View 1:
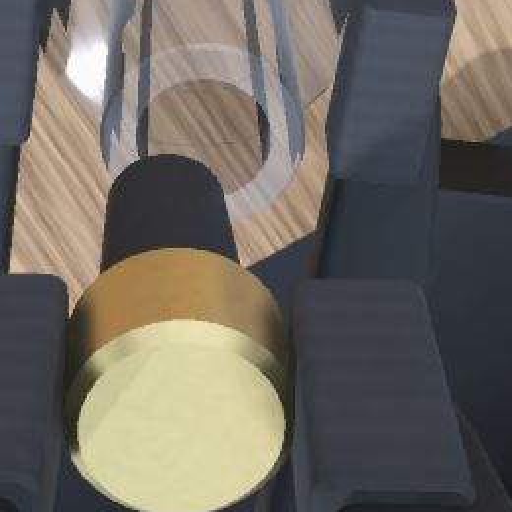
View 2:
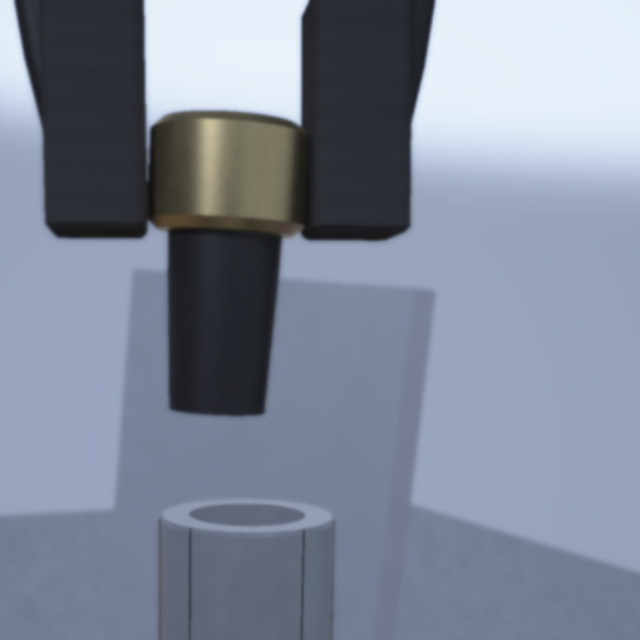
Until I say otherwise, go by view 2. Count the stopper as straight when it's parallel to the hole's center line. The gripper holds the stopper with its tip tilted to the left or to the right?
The tip is tilted to the left.

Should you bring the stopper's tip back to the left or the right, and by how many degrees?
The right, 2°

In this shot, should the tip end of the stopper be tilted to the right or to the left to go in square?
It should be tilted to the right.

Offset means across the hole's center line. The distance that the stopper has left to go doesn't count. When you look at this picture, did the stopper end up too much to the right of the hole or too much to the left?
left

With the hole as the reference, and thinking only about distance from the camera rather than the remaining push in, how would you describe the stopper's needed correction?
Further from the camera

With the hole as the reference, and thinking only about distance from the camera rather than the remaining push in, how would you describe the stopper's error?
Closer to the camera than the target

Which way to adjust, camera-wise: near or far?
Far.
